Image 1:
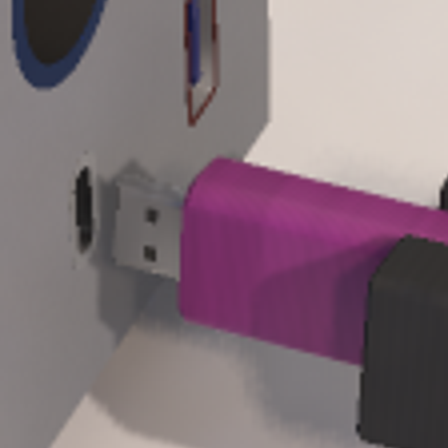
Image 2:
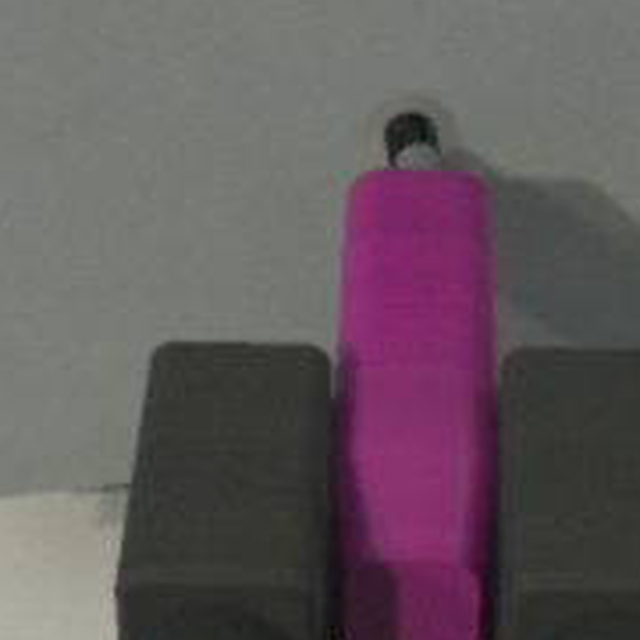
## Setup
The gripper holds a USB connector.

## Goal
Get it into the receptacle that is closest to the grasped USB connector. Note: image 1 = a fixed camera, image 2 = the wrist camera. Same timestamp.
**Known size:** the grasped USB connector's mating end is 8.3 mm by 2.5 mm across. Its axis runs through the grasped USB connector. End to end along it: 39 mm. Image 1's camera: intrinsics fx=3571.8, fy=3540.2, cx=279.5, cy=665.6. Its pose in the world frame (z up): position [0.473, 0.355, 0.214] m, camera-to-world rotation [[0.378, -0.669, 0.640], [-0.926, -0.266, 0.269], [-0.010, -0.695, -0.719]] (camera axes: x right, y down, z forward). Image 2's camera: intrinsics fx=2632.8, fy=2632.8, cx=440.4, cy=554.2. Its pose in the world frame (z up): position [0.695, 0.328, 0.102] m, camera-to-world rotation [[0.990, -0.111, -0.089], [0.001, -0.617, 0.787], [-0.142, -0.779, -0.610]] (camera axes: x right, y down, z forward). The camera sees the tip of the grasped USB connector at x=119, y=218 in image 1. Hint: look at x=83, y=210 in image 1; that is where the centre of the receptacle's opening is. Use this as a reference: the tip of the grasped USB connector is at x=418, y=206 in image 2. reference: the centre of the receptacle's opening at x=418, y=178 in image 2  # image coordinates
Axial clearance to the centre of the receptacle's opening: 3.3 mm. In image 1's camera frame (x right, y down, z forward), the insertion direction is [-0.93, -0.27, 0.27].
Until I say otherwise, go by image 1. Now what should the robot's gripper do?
Turn the USB connector 9.3 deg anticlockwise, as seen from its rear end. Then slide it straight in.
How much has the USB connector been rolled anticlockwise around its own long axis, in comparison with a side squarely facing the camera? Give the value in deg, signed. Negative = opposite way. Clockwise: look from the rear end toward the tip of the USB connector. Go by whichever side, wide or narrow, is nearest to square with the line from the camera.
32.4
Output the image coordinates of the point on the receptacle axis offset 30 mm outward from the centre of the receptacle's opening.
x=421, y=295
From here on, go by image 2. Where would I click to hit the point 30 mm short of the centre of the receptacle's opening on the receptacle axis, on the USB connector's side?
x=413, y=488
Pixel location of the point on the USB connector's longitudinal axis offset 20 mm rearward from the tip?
x=415, y=408
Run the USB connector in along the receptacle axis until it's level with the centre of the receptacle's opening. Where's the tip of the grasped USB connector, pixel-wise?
x=418, y=177
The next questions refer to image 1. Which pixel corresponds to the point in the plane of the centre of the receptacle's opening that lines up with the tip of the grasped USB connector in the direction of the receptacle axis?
x=84, y=209
